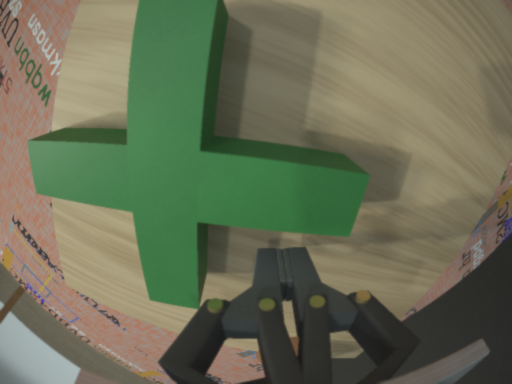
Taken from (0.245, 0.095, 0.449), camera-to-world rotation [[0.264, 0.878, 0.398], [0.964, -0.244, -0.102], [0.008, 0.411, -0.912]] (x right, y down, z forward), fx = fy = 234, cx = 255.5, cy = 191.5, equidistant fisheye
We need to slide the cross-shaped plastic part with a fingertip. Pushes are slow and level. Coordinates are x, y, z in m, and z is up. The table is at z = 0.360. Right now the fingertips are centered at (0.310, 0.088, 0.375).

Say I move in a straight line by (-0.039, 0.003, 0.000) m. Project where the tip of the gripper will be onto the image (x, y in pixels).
(263, 170)

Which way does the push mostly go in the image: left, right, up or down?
up

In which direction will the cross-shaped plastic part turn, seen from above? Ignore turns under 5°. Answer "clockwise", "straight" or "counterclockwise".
counterclockwise
